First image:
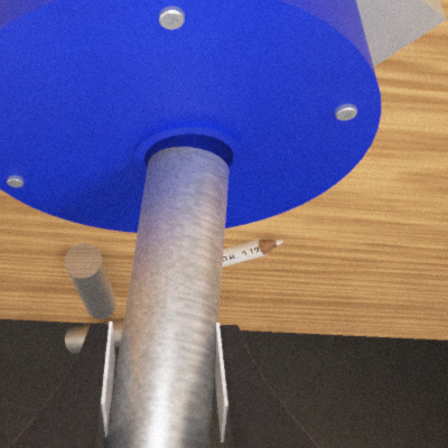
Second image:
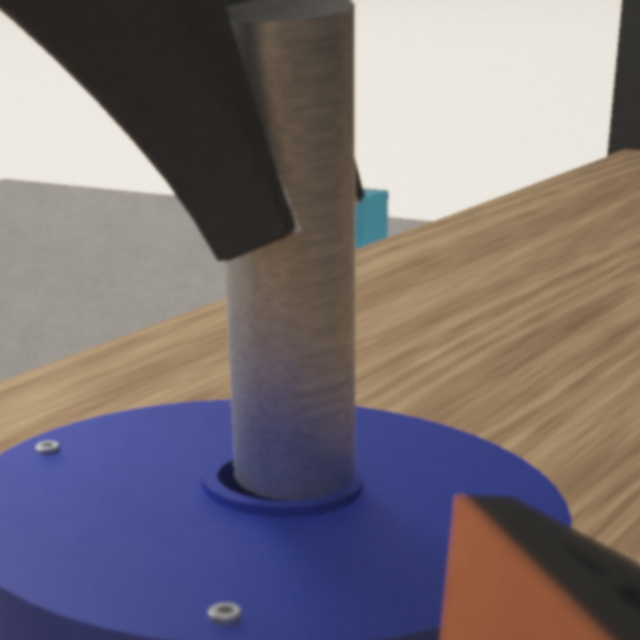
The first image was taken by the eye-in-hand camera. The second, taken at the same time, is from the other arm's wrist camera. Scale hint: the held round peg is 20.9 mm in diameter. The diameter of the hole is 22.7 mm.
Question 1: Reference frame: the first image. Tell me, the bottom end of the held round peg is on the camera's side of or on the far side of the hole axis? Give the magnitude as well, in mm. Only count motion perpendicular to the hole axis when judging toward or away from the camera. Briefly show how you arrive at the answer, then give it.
The first image: tip at [188, 169], hole at [188, 159]
The second image: tip at [294, 470], hole at [281, 475]
Let g be the gap along the axis, d the offset away from the first image's camera, and s the offset to the right in the first image
s ≈ -0.2 mm
In the first image it looks 2.5 mm out along the axis: 0.84 g + 0.54 d = 2.5
In the second image it looks 2.2 mm across the axis (right is positive): 0.93 d + 0.36 s = 2.2
Solving: g = 1.4 mm, d = 2.4 mm
So: 2.4 mm to the far side
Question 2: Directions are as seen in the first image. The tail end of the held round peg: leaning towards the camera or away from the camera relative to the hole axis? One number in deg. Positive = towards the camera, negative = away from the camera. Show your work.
Tip at [188, 169]
50 mm back along its center line: [165, 368]
If it were straight, that would be at [194, 370]
The difference has a component of 0.4 px away from the camera
At about 0.97 px/mm, that's 0.4 / 0.97 = 0.4 mm
Its tail end leans asin(0.4 / 50) = 0° that way
So: 0
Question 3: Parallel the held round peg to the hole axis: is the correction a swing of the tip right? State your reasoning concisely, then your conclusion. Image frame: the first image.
Tip at [188, 169]
50 mm back along its center line: [165, 368]
If it were straight, that would be at [194, 370]
The difference has a component of 28.9 px left
At about 4.7 px/mm, that's 28.9 / 4.7 = 6.1 mm
Its tail end leans asin(6.1 / 50) = 7° that way, so its tip points right
So: No
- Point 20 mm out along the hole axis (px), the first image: [191, 230]
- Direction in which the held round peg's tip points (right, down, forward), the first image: [0.14, -0.86, 0.48]
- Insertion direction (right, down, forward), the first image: [0.02, -0.86, 0.51]
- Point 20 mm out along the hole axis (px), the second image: [283, 366]
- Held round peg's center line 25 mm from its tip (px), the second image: [291, 337]
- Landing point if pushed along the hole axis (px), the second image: [294, 477]
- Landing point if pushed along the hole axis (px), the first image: [188, 164]
